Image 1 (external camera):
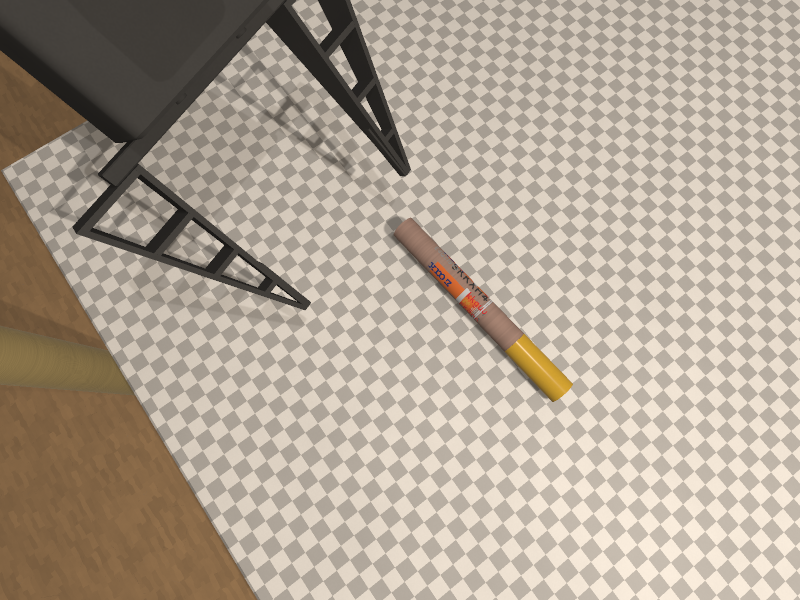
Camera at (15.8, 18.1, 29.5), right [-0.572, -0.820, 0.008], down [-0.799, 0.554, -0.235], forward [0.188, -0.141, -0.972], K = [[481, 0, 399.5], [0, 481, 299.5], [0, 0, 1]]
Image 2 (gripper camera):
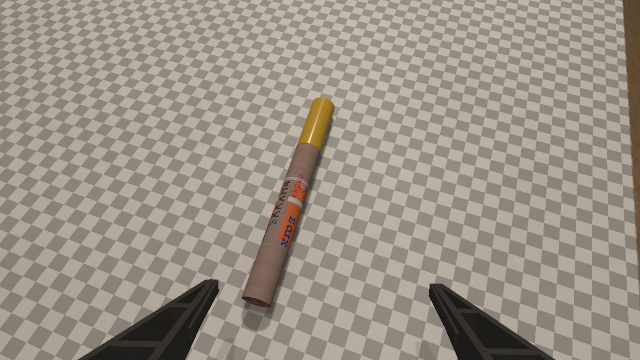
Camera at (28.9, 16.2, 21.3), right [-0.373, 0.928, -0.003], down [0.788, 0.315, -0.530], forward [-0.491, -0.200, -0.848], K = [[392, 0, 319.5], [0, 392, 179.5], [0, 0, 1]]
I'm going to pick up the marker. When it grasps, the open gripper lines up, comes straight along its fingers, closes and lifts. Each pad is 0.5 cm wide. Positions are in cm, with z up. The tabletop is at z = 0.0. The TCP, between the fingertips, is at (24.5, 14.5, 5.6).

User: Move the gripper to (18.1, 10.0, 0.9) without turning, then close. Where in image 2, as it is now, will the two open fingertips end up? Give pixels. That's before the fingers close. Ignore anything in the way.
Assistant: (222, 185) and (362, 187)

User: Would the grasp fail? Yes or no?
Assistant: No
